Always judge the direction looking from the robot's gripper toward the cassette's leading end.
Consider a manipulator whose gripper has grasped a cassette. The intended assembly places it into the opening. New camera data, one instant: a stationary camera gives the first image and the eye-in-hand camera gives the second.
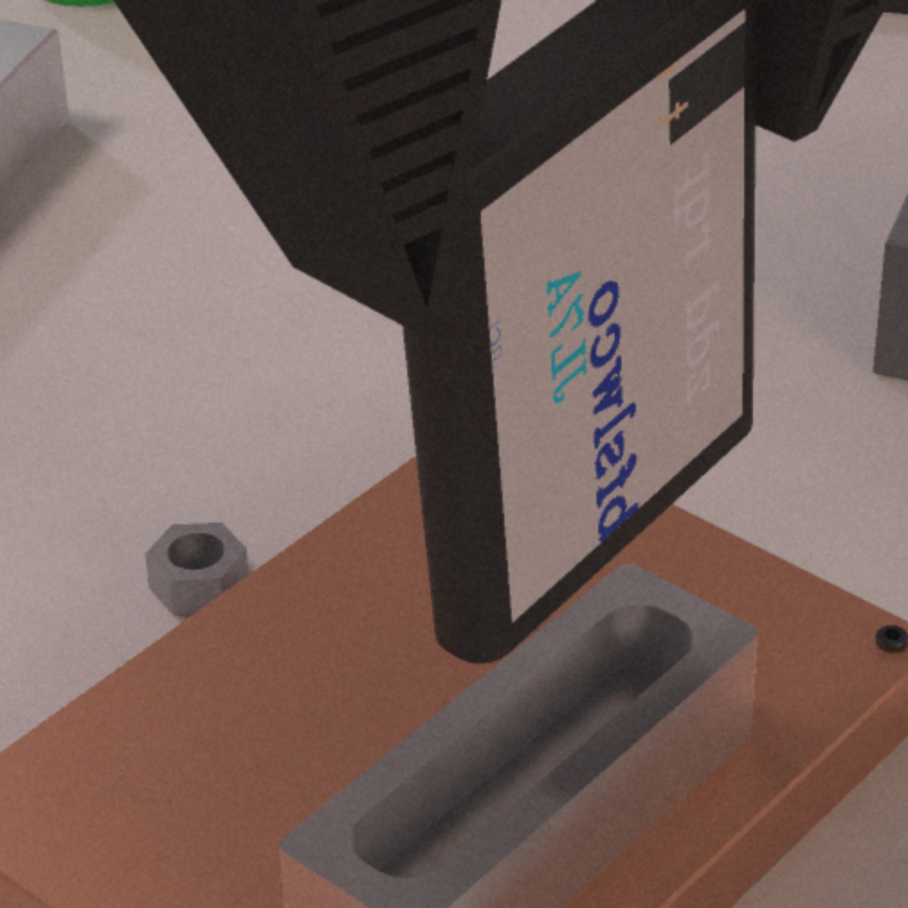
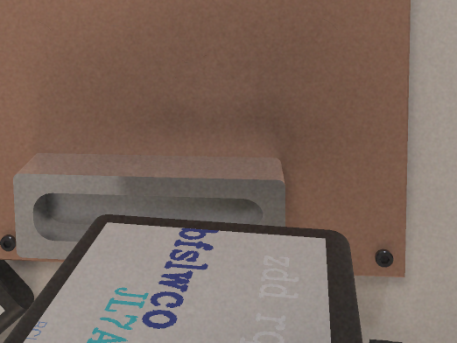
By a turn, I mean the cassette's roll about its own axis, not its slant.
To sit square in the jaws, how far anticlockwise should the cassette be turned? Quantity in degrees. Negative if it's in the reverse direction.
-4
